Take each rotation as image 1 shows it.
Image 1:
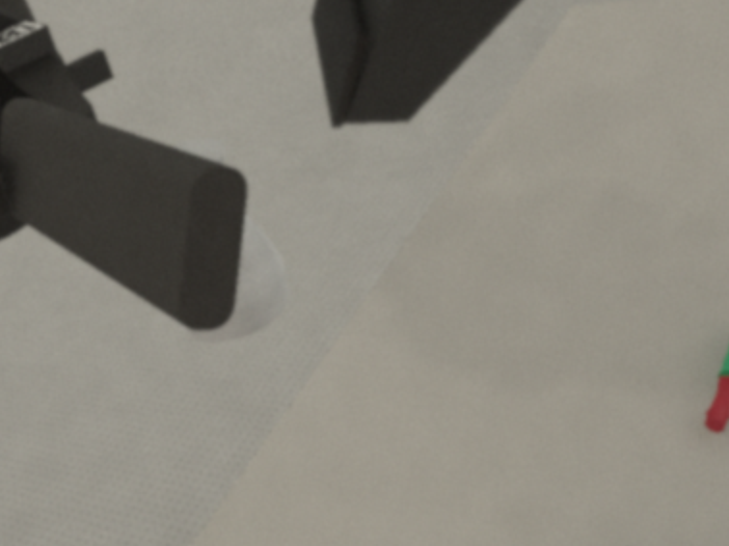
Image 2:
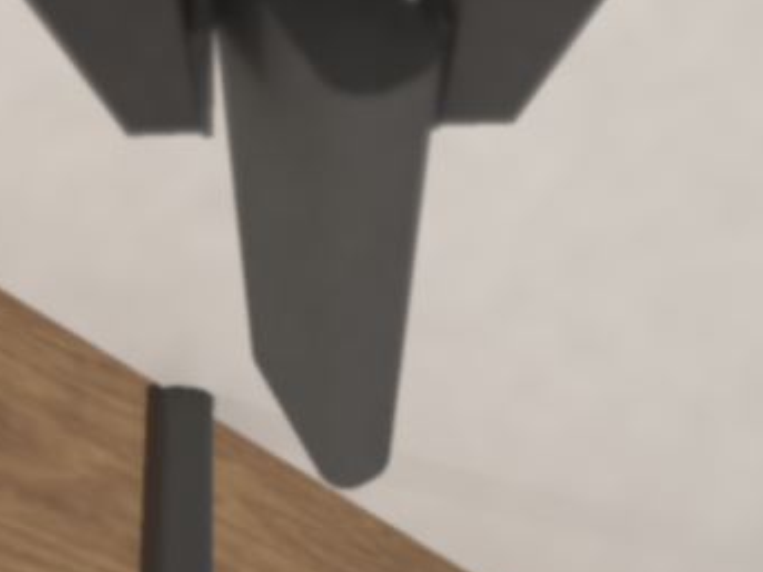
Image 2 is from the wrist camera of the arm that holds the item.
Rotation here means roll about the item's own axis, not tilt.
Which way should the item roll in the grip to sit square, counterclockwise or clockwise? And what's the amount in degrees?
27° counterclockwise
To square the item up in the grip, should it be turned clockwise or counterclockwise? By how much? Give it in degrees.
27° counterclockwise
